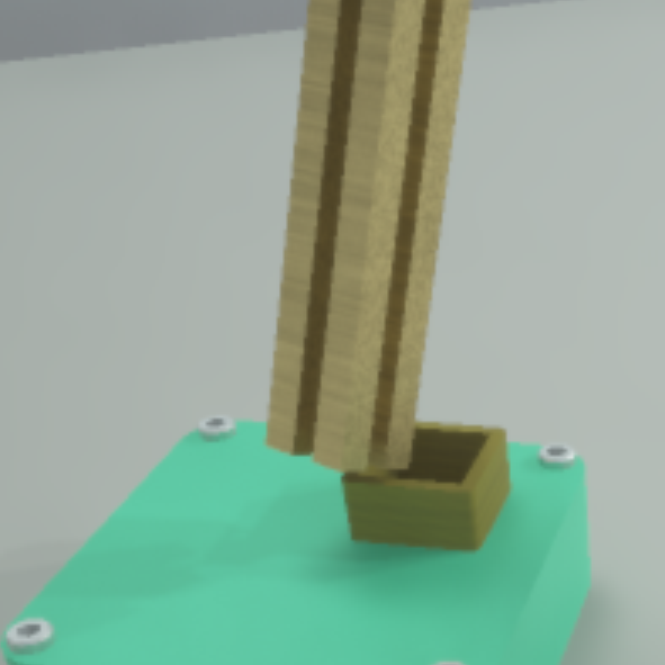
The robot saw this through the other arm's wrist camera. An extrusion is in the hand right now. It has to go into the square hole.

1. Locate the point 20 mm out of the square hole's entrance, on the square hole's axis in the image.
(409,332)
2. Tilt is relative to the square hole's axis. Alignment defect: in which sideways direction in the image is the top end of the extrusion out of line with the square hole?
Right
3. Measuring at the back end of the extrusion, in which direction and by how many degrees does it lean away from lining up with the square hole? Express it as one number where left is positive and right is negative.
-16°
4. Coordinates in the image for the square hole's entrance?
(425,453)
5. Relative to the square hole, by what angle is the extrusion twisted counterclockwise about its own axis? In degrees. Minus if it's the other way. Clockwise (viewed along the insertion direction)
-23
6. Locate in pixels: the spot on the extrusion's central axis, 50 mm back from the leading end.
(379,99)
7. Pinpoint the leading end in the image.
(337,457)
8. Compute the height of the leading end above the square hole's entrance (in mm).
4.4 mm
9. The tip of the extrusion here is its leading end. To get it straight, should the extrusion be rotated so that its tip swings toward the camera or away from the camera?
Away from the camera
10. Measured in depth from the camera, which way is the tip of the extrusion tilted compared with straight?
Toward the camera
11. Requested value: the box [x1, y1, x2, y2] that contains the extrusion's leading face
[265, 444, 408, 472]
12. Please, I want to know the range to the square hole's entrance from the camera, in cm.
23.4 cm
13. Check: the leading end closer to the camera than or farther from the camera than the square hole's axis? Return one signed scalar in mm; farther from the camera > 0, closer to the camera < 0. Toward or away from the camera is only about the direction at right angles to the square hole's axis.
-6.6
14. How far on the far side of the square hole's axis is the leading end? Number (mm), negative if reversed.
-6.6
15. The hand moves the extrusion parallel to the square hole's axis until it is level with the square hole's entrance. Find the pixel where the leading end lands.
(342,483)
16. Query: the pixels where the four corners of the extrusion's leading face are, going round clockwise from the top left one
(265,446), (335,444), (408,468), (340,472)
